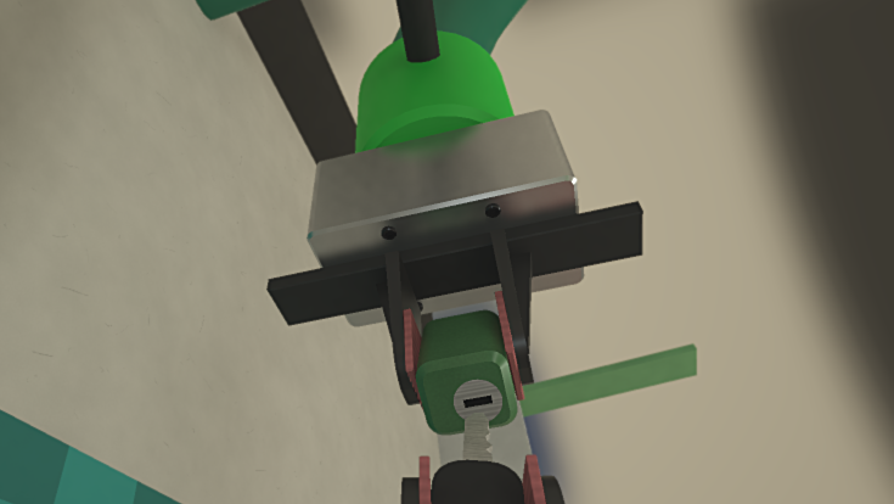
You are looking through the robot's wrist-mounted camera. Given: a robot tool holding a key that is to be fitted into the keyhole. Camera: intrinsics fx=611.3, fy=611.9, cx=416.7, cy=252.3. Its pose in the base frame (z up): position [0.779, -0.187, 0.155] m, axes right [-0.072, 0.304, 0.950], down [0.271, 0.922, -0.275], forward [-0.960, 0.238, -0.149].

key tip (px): [479, 415]
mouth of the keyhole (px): [477, 401]
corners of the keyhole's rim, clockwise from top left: [463, 400], [491, 395], [492, 403], [464, 407]
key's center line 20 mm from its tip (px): [477, 470]
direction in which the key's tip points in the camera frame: [0.11, -0.37, 0.92]
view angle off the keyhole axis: 29°
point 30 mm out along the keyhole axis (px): [481, 470]
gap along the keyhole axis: 7.2 mm
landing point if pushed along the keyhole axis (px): [478, 401]
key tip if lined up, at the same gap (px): [478, 415]
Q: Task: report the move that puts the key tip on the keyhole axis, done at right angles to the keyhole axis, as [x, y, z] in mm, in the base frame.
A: [0.0, 0.0, -0.1]
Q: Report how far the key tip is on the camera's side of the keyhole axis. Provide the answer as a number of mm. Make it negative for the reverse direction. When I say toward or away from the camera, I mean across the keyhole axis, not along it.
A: 0.0
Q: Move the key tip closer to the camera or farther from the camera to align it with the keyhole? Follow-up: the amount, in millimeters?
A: 0.0 mm
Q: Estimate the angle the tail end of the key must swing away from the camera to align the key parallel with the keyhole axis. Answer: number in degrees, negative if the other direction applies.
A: -6
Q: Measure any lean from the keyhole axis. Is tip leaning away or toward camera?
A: toward
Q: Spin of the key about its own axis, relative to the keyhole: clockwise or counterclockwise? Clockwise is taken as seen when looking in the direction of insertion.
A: clockwise
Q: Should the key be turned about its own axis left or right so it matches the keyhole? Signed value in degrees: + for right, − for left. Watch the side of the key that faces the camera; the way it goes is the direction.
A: -13
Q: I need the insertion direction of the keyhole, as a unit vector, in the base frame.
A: [-1.00, 0.00, 0.00]
